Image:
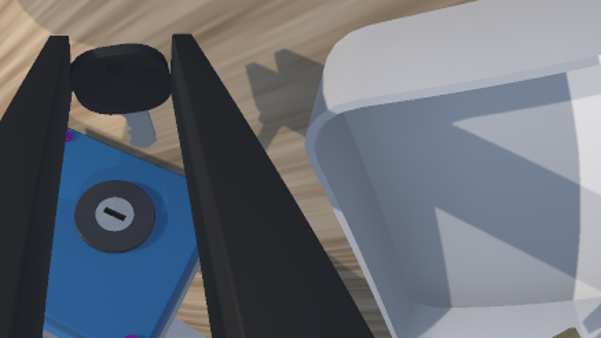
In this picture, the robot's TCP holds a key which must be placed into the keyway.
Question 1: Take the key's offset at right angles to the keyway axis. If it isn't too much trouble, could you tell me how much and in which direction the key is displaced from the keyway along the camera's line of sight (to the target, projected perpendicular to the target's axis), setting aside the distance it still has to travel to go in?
6.2 mm away from the camera
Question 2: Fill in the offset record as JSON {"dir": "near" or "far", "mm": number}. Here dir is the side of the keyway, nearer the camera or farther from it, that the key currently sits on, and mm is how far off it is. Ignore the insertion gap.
{"dir": "far", "mm": 6.2}
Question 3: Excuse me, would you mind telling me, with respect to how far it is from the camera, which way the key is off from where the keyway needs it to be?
Too far from the camera
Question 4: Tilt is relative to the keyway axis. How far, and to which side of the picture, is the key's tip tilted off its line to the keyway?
11.2° to the right
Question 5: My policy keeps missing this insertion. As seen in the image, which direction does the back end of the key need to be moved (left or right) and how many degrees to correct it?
Right, 11.2 degrees
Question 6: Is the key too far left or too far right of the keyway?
right
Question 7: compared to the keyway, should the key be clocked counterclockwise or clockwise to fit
clockwise
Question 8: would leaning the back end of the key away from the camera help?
yes
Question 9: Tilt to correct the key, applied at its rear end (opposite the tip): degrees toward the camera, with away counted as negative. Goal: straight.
-5.0°
